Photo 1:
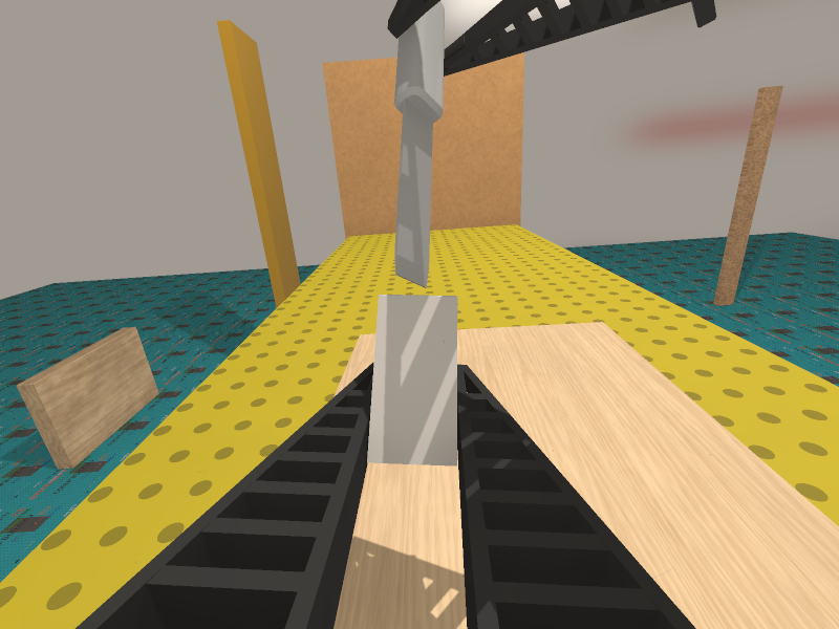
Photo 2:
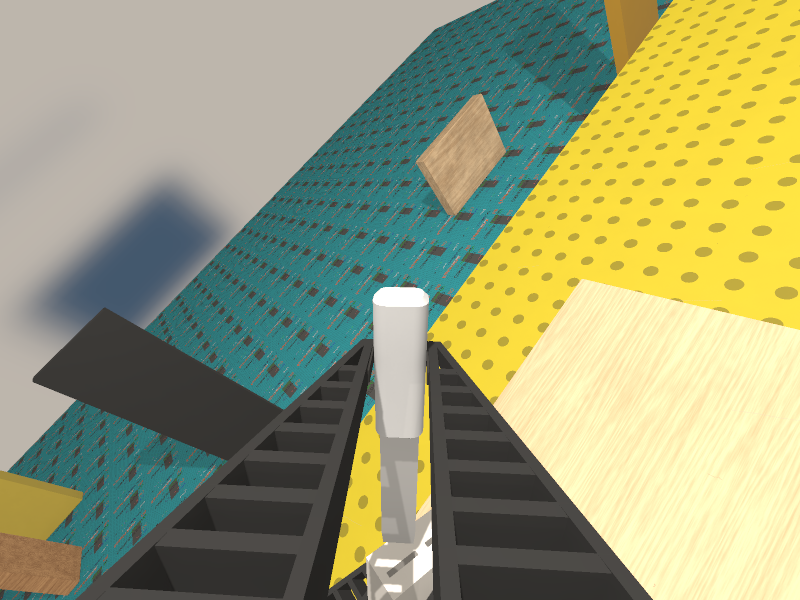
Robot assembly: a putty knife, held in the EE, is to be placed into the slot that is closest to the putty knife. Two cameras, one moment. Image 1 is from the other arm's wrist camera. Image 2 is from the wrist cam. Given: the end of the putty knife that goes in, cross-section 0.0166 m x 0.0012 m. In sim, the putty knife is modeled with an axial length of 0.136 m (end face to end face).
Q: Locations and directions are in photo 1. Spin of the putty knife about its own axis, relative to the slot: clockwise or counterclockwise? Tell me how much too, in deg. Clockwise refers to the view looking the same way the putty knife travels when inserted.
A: Clockwise, 40°
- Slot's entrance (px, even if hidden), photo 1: (424, 308)
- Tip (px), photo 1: (411, 281)
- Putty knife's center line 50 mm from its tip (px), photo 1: (416, 161)
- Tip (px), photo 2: (398, 542)
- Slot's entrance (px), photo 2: (402, 563)
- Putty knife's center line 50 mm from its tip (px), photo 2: (399, 470)
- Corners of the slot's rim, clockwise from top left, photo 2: (386, 572), (415, 550), (418, 554), (389, 577)
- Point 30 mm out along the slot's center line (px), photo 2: (403, 523)
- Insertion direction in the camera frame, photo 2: [-0.01, 0.91, 0.41]
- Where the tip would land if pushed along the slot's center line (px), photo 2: (398, 554)
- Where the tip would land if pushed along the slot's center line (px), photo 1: (410, 309)
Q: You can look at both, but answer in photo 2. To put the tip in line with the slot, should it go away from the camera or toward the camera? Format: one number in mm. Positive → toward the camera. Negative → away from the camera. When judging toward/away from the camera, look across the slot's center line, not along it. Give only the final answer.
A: 4.1
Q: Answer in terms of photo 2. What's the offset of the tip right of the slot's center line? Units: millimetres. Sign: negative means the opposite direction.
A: -2.4
